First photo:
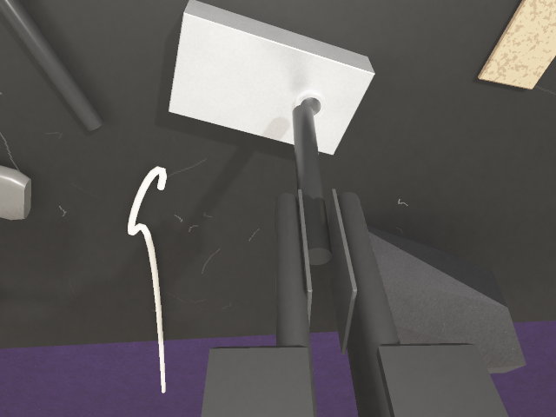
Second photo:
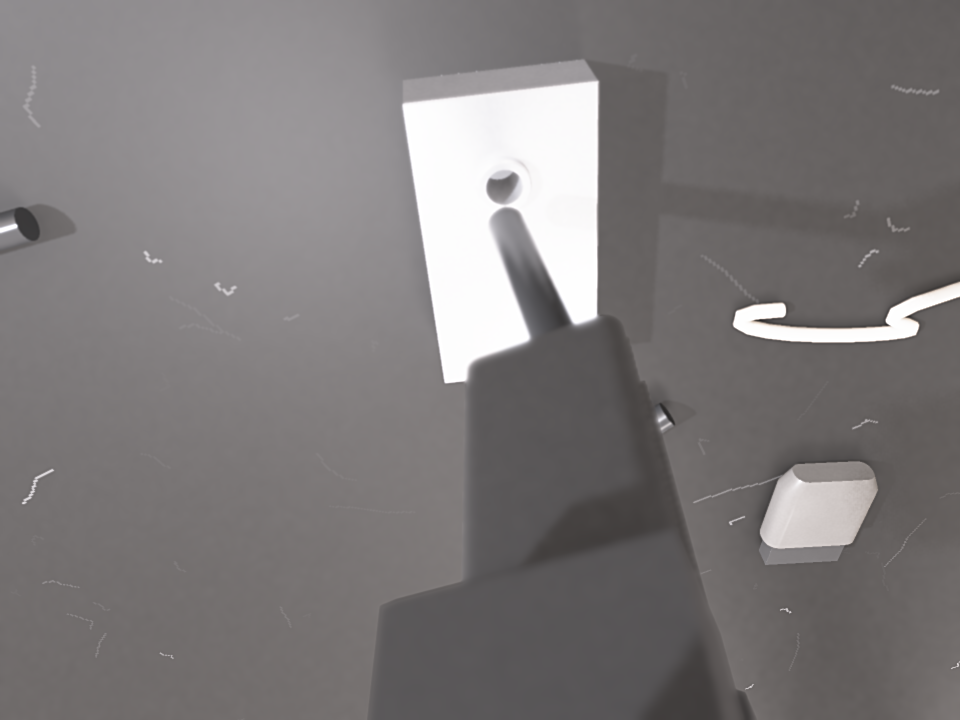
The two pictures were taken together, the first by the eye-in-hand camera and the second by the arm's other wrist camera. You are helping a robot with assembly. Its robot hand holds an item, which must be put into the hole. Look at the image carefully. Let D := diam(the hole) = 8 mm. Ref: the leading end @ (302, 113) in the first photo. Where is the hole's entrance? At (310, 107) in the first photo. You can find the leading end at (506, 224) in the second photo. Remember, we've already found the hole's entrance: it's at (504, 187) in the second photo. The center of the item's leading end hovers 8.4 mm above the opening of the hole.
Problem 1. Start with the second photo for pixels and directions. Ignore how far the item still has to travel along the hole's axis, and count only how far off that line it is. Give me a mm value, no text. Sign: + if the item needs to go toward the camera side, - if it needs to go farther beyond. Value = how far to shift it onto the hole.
4
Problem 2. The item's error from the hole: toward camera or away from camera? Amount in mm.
Away from camera, 4 mm.
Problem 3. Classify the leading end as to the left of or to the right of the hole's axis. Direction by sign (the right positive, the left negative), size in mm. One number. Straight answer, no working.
-1
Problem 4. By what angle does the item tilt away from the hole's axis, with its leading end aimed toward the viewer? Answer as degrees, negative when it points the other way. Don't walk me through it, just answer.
-1
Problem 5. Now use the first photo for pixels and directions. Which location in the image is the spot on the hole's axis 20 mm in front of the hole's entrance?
(314, 135)
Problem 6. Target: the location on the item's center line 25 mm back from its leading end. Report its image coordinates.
(307, 159)
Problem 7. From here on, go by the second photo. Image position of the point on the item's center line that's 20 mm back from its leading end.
(526, 271)
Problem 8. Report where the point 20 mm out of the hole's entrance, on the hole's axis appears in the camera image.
(515, 232)
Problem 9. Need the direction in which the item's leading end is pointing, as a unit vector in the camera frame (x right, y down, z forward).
[-0.15, -0.57, 0.80]
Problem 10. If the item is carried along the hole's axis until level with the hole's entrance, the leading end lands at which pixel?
(502, 206)
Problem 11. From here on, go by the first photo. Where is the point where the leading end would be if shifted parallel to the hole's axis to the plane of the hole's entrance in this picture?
(301, 102)
